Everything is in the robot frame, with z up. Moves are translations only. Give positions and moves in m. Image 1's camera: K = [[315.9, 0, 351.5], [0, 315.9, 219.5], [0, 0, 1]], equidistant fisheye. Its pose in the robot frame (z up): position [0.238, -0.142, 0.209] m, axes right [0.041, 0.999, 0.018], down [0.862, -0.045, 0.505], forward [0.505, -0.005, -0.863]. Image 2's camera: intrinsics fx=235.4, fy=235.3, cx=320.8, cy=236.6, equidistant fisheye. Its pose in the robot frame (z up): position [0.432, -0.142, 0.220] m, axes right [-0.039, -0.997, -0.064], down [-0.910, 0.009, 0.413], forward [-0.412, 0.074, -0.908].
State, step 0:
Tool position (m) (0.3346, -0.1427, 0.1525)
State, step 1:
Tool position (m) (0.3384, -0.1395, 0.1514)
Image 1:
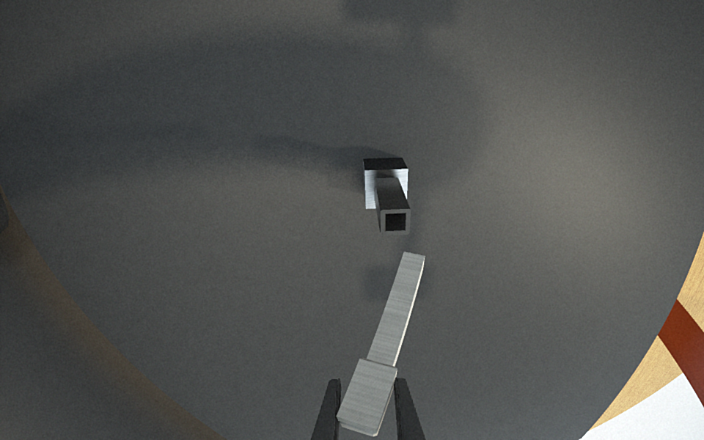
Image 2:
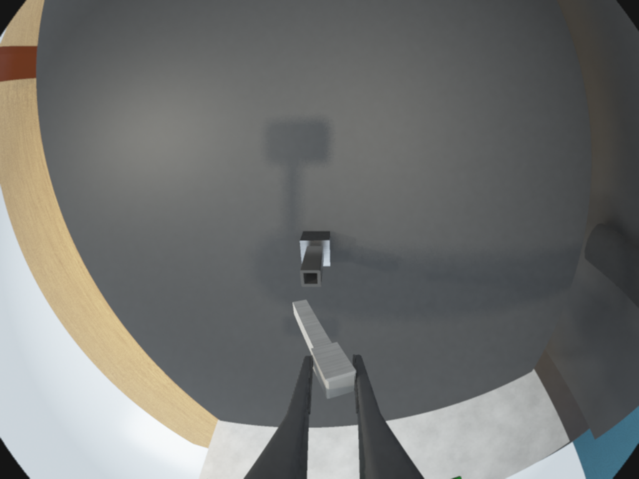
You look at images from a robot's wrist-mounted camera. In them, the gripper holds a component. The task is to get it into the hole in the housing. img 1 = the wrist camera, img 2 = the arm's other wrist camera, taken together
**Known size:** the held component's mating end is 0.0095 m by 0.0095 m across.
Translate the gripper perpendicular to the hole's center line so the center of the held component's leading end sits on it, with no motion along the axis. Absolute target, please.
(0.3387, -0.1434, 0.1514)
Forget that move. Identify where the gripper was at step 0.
(0.3346, -0.1427, 0.1525)
